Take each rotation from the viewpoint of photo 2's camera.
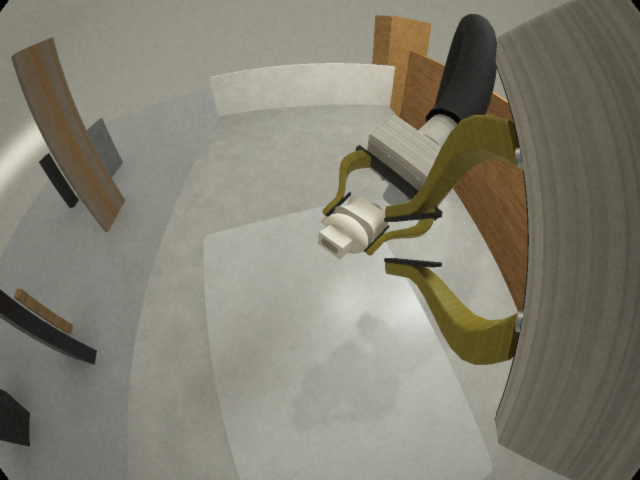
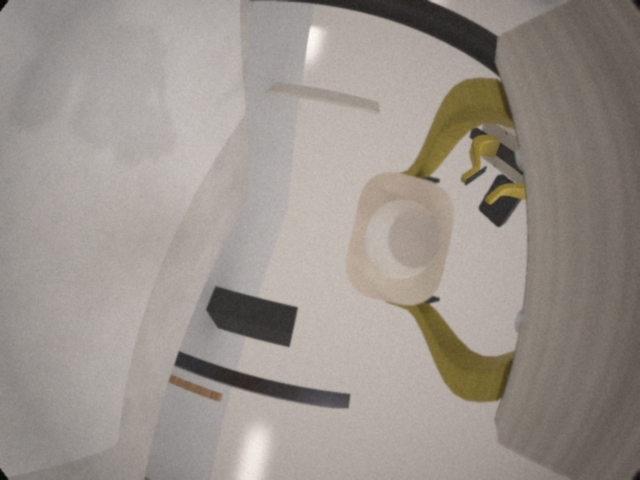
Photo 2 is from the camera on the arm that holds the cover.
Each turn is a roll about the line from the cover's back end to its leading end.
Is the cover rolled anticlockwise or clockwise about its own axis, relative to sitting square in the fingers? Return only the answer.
clockwise

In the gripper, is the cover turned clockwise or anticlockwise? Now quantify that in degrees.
clockwise, 13°

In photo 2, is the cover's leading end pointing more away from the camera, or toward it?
away
